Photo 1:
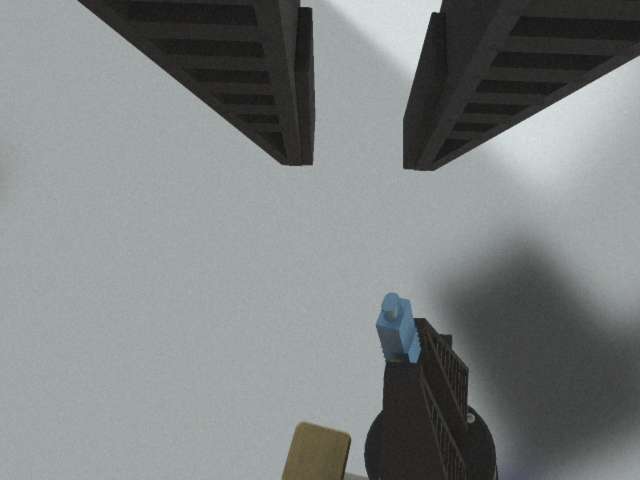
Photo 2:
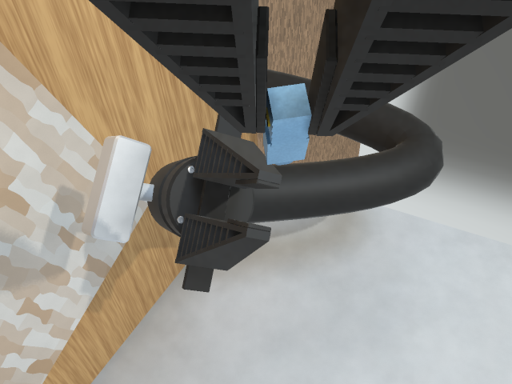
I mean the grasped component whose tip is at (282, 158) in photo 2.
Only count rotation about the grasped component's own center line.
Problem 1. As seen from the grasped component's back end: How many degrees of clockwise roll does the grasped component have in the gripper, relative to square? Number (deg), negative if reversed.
-11

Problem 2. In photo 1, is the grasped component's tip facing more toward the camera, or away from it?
toward

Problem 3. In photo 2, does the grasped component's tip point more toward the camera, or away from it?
away
